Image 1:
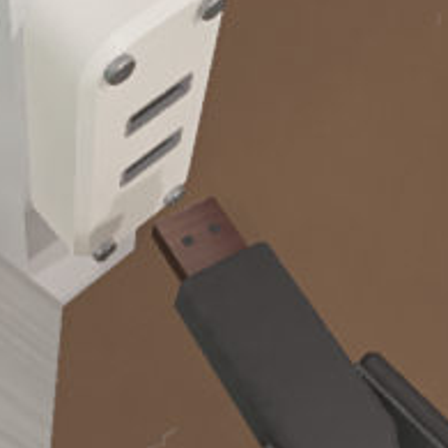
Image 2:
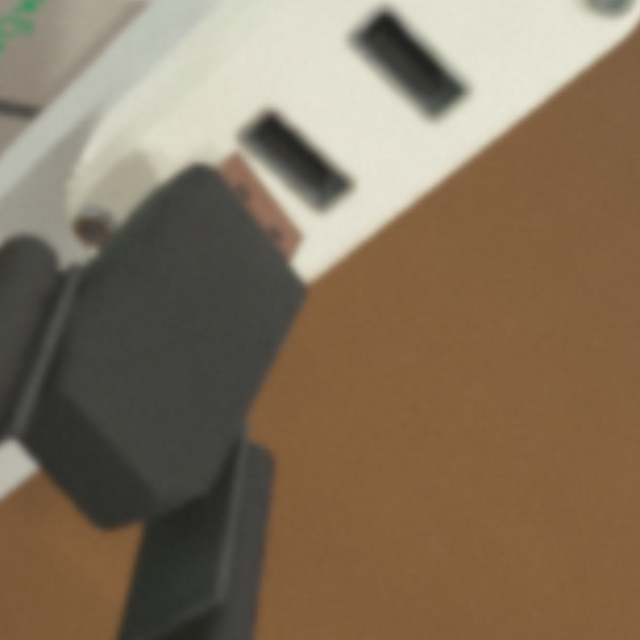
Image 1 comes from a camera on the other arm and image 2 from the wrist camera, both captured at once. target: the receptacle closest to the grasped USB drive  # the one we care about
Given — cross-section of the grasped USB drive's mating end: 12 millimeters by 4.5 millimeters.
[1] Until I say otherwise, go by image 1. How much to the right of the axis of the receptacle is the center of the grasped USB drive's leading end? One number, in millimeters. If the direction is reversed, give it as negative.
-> -3.1

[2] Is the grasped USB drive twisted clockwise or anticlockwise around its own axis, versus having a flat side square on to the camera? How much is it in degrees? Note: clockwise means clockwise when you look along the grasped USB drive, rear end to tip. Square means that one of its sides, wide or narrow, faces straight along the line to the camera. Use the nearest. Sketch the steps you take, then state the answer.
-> Across its tip, its midline runs from (151, 228) to (210, 201)
Square to the camera, that would run from (152, 235) to (210, 194)
So it's rolled about 24° clockwise
=> 24° clockwise

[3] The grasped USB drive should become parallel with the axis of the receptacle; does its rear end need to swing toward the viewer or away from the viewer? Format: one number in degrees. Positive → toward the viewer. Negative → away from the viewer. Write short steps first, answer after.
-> If it were straight, the grasped USB drive would be seen about 75° from end-on
It's seen about 68° from end-on
Its rear end leans 75 - 68 = 7° toward the viewer, so its tip points away from the viewer
=> -7

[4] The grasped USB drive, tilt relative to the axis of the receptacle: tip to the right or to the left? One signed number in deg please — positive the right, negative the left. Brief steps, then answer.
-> Tip at (181, 214)
30 mm back along its center line: (282, 366)
If it were straight, that would be at (308, 349)
The difference has a component of 29.8 px to the left
At about 6.43 px/mm, that's 29.8 / 6.43 = 4.6 mm
Its rear end leans asin(4.6 / 30) = 9° that way, so its tip points to the right
=> 9

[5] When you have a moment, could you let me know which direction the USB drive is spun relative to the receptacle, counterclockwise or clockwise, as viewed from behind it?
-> Clockwise

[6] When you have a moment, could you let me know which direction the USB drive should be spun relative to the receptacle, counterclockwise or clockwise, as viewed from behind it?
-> Counterclockwise
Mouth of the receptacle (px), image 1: (151, 157)
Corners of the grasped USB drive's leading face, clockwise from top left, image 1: (153, 221), (212, 194), (208, 208), (149, 235)
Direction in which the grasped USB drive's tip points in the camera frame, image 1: [-0.50, -0.68, 0.53]
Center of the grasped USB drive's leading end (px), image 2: (256, 203)
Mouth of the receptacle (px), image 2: (296, 161)
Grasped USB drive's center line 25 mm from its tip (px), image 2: (188, 304)
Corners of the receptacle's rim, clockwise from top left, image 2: (239, 138), (270, 110), (352, 185), (321, 210)
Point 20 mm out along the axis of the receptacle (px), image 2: (270, 263)
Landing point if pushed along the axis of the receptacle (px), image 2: (272, 149)
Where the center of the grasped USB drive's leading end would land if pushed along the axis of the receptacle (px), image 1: (138, 169)

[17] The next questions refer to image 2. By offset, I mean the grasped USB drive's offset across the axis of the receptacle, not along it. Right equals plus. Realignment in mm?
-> 3.0 mm
